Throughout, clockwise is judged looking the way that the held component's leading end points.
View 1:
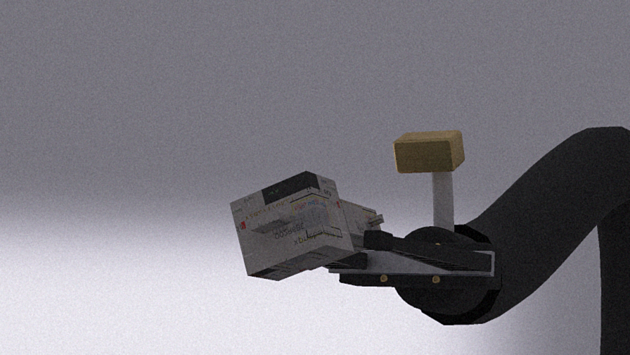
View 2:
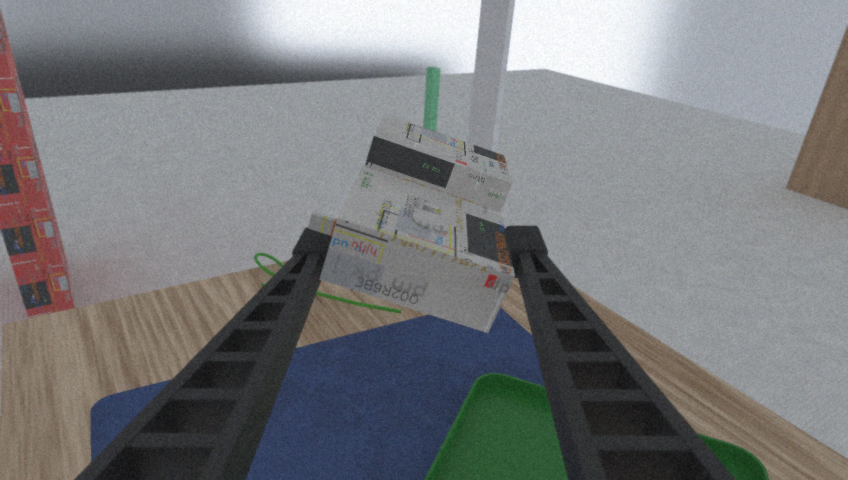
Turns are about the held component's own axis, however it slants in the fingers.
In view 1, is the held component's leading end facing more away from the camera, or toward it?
Toward
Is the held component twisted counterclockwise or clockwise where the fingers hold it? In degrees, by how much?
20.0° clockwise
